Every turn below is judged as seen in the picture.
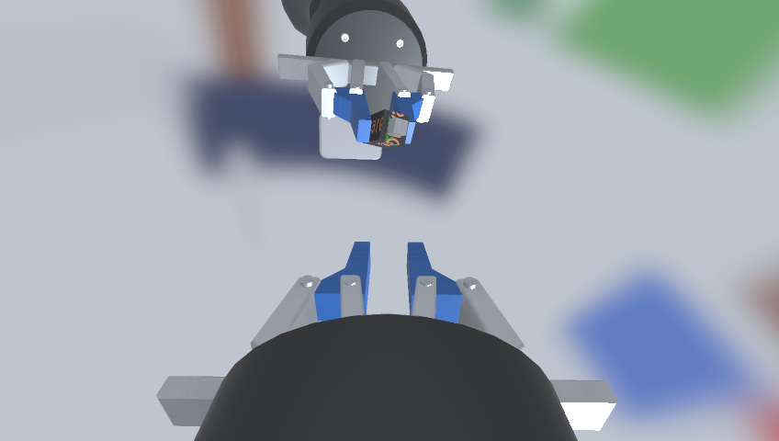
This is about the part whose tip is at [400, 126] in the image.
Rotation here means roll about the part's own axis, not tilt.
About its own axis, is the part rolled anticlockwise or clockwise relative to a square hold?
clockwise
